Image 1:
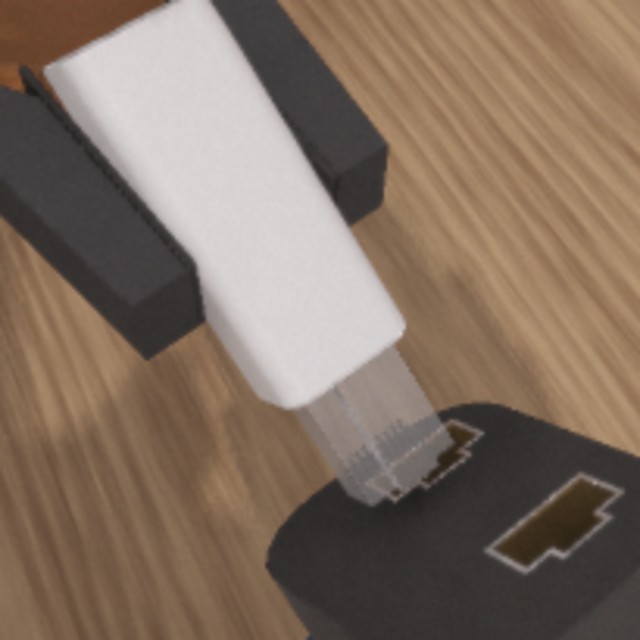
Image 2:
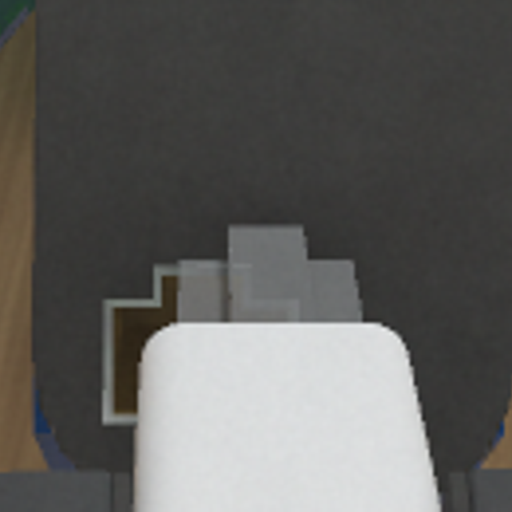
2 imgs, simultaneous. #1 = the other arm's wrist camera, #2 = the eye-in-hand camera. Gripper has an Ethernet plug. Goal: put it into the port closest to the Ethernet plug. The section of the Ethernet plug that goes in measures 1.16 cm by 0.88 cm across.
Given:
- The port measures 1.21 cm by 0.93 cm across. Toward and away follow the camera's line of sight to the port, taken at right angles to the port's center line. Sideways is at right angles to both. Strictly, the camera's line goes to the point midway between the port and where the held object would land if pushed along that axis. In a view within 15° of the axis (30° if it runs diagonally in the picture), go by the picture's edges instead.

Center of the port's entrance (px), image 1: [424, 458]
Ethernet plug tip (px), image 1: [402, 470]
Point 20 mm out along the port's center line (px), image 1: [345, 321]
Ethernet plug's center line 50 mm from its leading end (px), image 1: [157, 85]
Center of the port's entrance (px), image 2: [201, 361]
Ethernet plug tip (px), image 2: [265, 307]
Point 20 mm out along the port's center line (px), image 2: [197, 506]
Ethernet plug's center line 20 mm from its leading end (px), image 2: [277, 470]
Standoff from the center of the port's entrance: 2.9 mm
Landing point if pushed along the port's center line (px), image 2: [264, 290]
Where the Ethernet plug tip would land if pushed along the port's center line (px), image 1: [414, 490]
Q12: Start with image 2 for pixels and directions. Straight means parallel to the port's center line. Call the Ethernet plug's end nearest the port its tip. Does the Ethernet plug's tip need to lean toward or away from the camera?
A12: It needs to lean away from the camera.
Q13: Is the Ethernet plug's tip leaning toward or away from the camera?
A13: It's leaning toward the camera.
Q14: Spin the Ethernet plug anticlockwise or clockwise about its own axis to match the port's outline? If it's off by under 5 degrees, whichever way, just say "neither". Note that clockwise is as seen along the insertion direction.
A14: neither
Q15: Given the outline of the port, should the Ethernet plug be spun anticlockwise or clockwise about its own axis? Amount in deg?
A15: 0 degrees
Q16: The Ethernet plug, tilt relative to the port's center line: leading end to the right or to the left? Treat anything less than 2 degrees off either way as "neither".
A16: neither
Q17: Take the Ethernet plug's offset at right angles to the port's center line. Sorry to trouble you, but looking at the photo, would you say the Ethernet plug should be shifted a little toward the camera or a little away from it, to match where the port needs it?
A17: away
